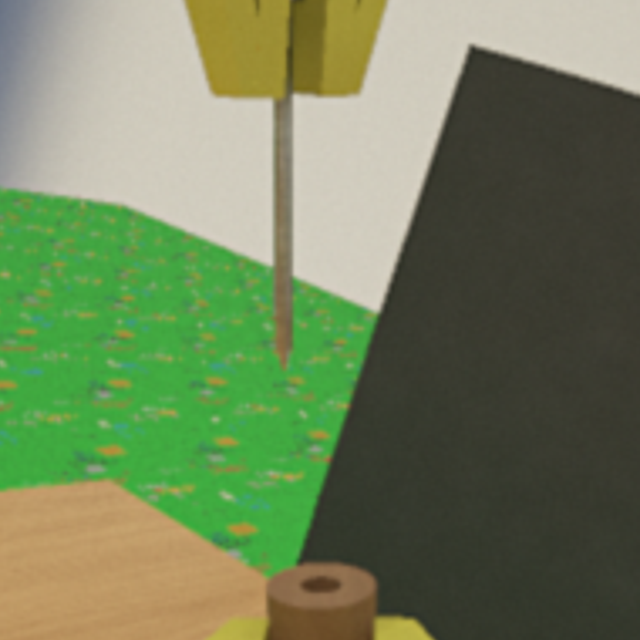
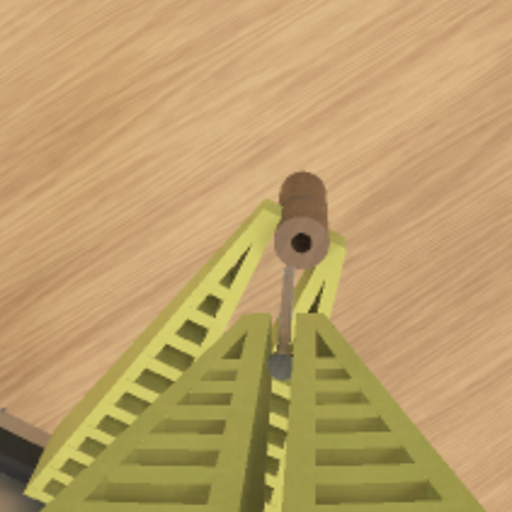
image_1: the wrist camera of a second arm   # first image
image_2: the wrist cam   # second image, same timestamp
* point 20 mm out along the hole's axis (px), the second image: (300, 278)
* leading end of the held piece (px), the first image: (284, 370)
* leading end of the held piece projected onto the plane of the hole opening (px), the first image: (289, 575)
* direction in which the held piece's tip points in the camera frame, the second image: [0.00, -0.30, 0.95]
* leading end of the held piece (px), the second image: (289, 264)
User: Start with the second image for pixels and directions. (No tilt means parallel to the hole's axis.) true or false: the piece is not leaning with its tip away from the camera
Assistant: true
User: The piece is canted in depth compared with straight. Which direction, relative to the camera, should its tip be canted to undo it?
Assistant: Away from the camera
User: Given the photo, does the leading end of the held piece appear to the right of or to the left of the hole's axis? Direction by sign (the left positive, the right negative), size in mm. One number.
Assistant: 2.2
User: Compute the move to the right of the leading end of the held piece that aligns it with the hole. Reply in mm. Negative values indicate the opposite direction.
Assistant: 2.2
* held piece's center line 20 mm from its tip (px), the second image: (286, 312)
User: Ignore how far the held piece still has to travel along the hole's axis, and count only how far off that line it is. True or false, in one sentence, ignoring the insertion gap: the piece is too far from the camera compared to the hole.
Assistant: False, it is not too far from the camera.
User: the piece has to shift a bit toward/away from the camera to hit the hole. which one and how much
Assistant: away, 3.7 mm
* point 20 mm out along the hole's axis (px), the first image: (317, 401)
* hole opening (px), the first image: (320, 584)
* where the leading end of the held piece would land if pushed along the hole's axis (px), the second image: (292, 225)
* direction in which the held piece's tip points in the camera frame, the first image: [-0.01, 0.94, 0.35]
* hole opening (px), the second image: (301, 243)
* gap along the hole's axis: 22.6 mm
